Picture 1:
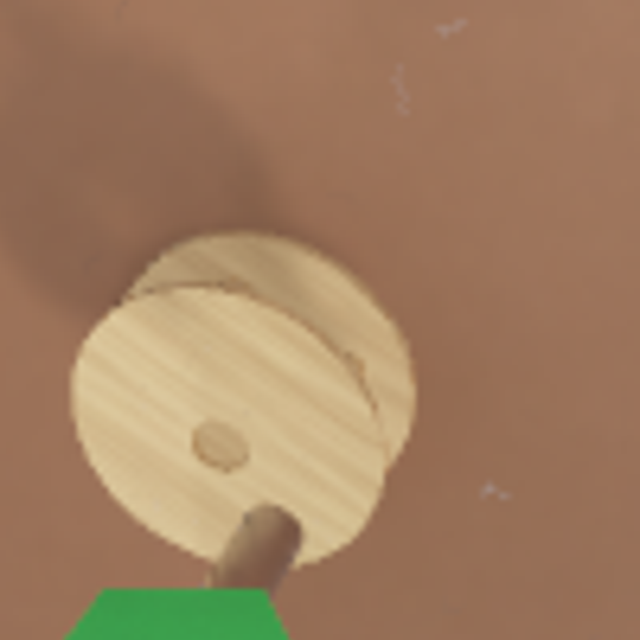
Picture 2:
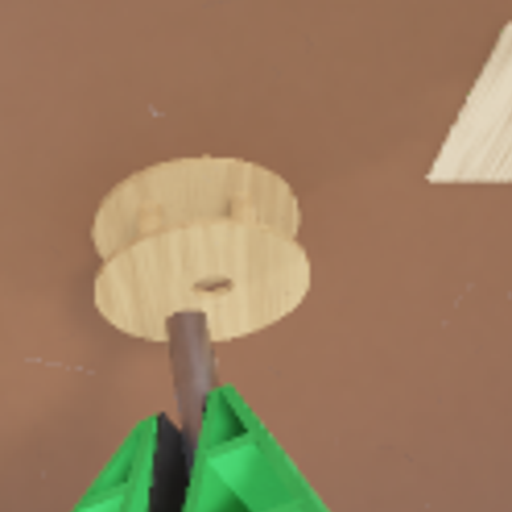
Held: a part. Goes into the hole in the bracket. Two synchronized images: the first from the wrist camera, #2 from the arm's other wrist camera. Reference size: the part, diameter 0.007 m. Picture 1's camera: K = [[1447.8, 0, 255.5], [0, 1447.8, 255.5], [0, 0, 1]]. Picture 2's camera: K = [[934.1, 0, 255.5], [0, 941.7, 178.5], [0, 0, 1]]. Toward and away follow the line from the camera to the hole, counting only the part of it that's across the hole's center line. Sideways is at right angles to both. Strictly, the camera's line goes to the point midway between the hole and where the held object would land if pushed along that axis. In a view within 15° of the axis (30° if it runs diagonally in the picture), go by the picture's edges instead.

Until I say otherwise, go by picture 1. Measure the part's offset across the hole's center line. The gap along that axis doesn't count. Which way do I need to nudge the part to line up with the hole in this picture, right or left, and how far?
Left, 10 mm
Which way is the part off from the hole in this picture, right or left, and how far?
Right, 10 mm
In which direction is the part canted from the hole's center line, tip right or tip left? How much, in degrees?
Right, 1.7°
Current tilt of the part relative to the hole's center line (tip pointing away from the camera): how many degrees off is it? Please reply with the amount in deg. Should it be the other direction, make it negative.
-4.1
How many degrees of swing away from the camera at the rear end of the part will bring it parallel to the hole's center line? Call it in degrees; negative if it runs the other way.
-4.1
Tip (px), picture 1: (274, 529)
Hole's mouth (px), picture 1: (219, 445)
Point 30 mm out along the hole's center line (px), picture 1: (110, 616)
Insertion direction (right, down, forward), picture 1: [0.34, -0.46, 0.82]
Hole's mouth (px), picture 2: (212, 287)
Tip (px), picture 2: (185, 320)
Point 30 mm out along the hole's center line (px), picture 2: (231, 449)
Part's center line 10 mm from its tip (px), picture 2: (195, 377)
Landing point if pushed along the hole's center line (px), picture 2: (180, 260)
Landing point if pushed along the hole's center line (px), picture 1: (308, 467)
